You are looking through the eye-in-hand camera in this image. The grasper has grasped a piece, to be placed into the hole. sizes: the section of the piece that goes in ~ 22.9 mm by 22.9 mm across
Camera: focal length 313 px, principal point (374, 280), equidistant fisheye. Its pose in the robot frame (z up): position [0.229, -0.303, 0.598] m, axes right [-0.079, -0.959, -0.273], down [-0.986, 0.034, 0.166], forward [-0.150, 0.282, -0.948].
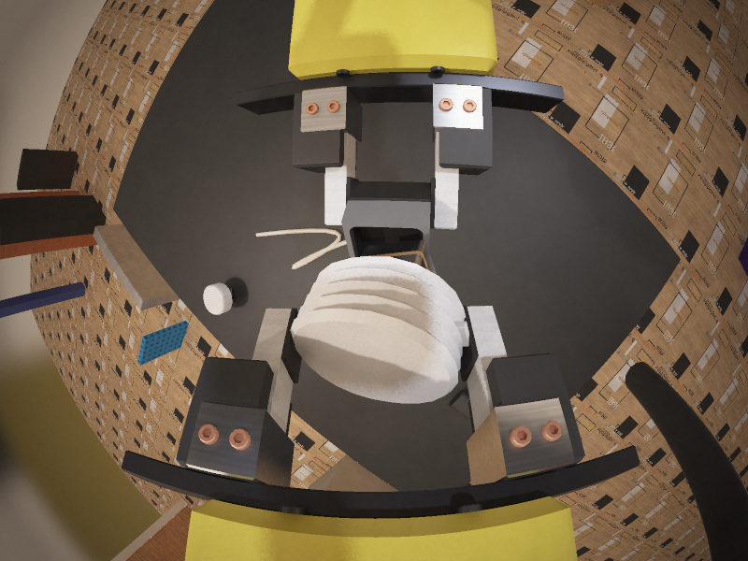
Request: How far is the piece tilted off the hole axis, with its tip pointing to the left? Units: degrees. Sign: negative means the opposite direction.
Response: -8
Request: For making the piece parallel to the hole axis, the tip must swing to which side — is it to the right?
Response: No
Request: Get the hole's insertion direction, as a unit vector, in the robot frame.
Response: [0.70, 0.00, -0.71]
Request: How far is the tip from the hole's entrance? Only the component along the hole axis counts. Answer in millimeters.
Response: 2.8 mm
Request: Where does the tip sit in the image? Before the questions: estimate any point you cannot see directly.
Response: (403, 265)
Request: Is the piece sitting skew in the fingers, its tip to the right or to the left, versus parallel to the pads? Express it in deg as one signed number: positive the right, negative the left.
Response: 16
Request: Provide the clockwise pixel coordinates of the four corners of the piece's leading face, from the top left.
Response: (366, 246), (424, 238), (439, 284), (386, 287)
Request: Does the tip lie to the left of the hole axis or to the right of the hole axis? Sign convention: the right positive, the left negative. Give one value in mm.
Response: 6.3
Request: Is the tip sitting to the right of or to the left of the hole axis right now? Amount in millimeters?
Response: Right, 6.3 mm
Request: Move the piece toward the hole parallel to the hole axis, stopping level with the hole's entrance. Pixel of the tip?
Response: (404, 259)
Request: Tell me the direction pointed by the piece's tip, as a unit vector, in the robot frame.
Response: [0.58, -0.11, -0.81]
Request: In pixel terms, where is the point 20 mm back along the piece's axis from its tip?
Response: (390, 308)
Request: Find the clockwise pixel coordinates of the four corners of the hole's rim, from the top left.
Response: (351, 228), (420, 230), (419, 273), (360, 270)
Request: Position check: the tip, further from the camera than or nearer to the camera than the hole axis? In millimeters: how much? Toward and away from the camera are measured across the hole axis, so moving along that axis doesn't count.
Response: Further, 3.1 mm
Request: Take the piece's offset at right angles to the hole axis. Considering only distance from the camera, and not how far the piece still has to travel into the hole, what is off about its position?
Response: It is too far from the camera
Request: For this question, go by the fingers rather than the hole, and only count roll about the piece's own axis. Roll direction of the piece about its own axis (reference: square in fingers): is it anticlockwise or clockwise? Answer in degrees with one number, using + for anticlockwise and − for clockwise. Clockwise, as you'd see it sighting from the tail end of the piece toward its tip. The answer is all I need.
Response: 21
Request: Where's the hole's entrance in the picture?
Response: (387, 252)
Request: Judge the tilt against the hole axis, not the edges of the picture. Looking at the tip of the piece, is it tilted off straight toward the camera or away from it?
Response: Away
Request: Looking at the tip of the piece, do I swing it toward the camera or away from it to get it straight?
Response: Toward
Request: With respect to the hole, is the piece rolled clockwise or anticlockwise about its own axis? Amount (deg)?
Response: Anticlockwise, 18°
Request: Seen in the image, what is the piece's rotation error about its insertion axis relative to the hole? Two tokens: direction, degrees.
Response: anticlockwise 18
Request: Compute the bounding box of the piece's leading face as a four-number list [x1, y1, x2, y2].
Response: [366, 238, 439, 287]
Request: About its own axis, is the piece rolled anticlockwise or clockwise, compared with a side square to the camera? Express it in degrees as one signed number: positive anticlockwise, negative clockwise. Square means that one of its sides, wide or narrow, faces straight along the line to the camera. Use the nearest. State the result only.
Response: 31
